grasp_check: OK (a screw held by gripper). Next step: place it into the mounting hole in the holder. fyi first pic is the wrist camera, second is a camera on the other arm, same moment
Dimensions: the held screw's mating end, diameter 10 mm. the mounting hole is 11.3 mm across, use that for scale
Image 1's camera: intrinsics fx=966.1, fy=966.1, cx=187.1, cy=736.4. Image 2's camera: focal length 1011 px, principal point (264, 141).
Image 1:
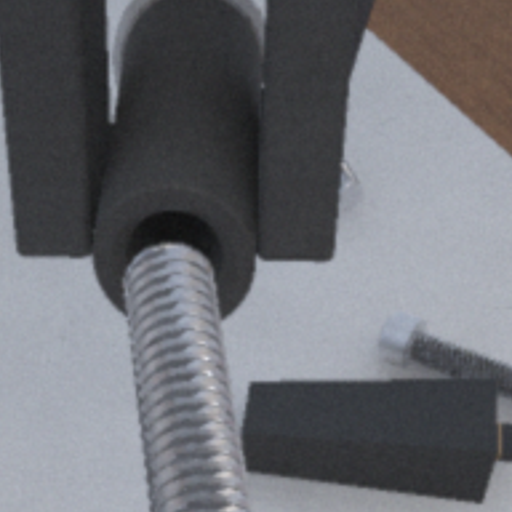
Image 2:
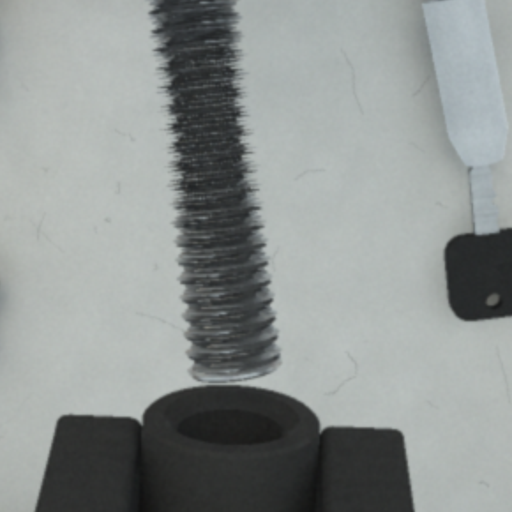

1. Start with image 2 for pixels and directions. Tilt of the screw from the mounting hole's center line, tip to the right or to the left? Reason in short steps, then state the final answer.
Tip at (235, 370)
30 mm back along its center line: (201, 79)
If it were straight, that would be at (250, 78)
The difference has a component of 49.2 px to the left
At about 9.98 px/mm, that's 49.2 / 9.98 = 4.9 mm
Its rear end leans asin(4.9 / 30) = 9° that way, so its tip points to the right
Answer: Right

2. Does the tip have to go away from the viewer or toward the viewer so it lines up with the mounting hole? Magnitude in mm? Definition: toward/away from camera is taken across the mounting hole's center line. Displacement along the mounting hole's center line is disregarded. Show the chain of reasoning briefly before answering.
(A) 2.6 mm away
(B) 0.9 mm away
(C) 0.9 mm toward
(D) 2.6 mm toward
Image 2: tip at (235, 370), mounting hole at (231, 416)
Image 1: tip at (167, 279), mounting hole at (173, 265)
Let g be the gap along the axis, d the offset away from image 2's camera, and s the offset to the right in image 2
s ≈ 0.2 mm
In image 2 it looks 4.5 mm out along the axis: 0.92 g + 0.38 d = 4.5
In image 1 it looks 1.4 mm out along the axis: 0.58 g + 0.81 d + 0.1 s = 1.4
Solving: g = 5.9 mm, d = -2.6 mm
Answer: A

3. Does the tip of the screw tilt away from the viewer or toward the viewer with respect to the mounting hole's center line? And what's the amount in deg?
6° toward
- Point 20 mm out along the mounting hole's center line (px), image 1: (162, 387)
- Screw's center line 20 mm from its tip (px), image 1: (188, 423)
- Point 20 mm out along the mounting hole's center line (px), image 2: (240, 230)
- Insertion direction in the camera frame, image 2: [-0.05, 0.99, 0.13]
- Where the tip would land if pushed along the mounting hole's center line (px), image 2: (233, 425)
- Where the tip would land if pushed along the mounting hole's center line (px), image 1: (171, 245)

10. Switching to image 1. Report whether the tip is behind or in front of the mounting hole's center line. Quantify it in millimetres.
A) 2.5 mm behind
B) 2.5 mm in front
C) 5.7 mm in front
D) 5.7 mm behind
B
